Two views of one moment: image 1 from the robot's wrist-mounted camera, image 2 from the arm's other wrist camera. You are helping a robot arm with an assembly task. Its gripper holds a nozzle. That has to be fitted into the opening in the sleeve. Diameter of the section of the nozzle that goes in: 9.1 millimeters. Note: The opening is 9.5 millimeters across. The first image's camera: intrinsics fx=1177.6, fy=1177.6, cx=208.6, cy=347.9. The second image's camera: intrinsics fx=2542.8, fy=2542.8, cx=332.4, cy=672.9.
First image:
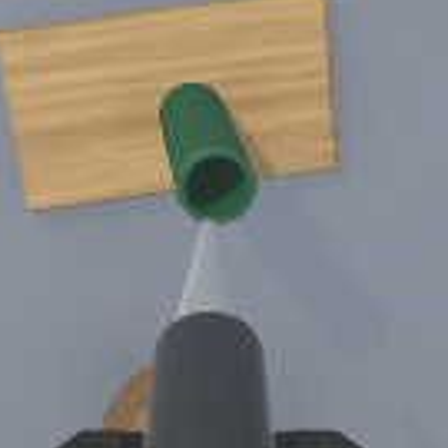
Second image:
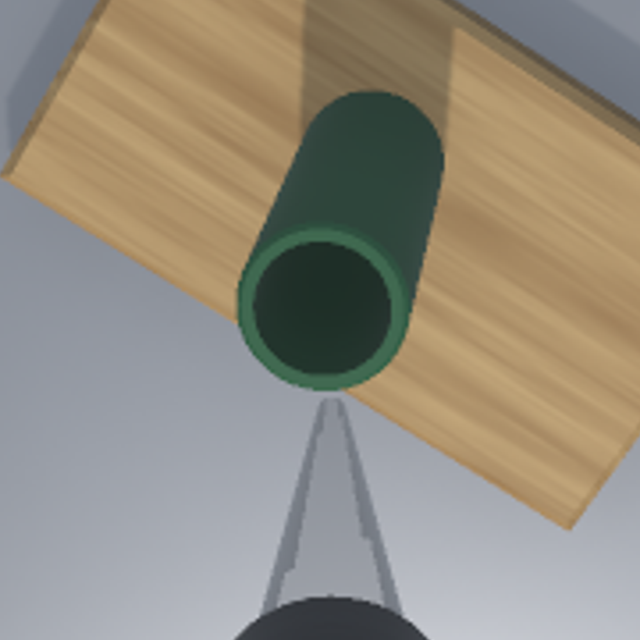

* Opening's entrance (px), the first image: [216, 187]
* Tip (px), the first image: [209, 225]
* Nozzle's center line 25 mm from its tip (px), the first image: [209, 305]
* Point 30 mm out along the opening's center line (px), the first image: [242, 262]
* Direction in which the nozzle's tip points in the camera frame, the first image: [0.00, -0.46, 0.89]
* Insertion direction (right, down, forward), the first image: [-0.10, -0.44, 0.89]
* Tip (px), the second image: [331, 410]
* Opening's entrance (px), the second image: [322, 309]
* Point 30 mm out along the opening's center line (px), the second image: [269, 464]
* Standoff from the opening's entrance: 0.0159 m
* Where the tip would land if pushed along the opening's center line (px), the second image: [354, 333]
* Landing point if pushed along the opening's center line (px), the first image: [198, 188]
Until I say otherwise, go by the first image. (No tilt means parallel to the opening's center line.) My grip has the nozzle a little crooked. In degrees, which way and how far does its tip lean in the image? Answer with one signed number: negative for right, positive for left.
-6°
